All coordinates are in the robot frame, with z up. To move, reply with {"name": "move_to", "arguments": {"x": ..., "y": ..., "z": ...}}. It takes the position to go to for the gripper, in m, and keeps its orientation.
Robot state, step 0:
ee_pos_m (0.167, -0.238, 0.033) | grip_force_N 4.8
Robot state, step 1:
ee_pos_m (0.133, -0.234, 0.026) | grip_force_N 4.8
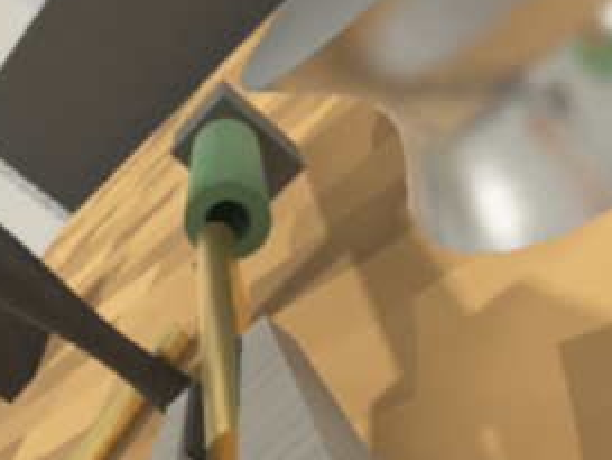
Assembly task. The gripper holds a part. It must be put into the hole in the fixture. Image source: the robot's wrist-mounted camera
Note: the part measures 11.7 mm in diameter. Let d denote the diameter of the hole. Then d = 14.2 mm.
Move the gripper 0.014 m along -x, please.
{"name": "move_to", "arguments": {"x": 0.119, "y": -0.234, "z": 0.026}}
